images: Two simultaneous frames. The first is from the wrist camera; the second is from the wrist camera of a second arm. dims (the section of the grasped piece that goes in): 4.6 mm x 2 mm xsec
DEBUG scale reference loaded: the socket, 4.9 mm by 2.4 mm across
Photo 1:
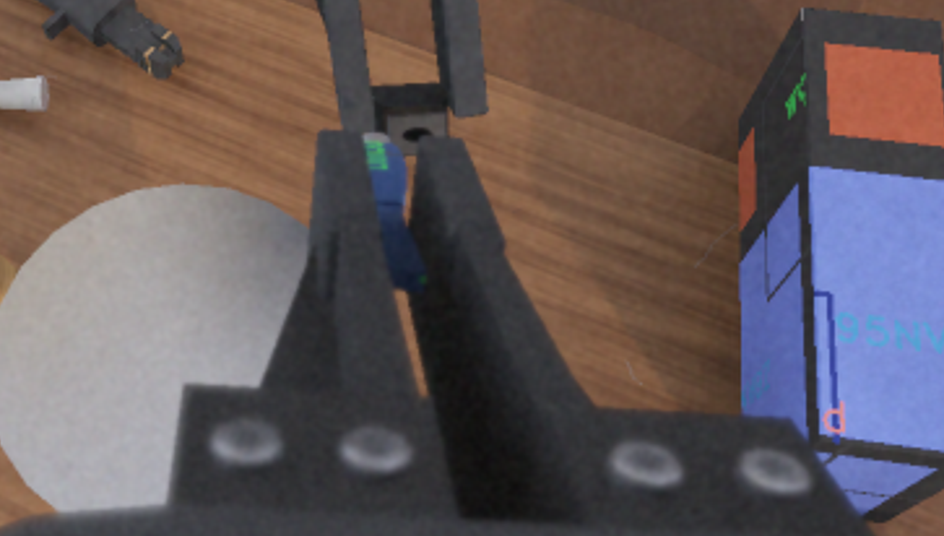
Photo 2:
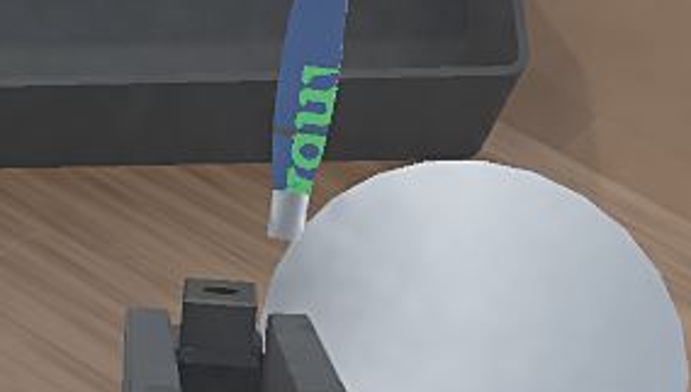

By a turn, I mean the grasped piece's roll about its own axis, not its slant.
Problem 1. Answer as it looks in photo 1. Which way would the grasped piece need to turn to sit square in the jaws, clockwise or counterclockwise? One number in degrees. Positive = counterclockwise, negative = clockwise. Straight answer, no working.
0

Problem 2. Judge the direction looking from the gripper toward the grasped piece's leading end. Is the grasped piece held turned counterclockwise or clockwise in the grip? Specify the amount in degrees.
0 degrees
